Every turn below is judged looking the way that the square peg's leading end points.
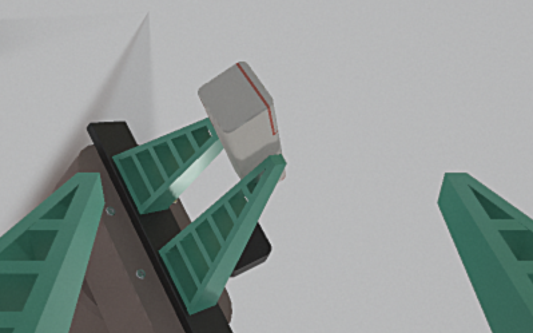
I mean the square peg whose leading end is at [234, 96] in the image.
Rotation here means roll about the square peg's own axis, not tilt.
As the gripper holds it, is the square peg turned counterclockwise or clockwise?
Clockwise

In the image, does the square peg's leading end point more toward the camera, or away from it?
Toward
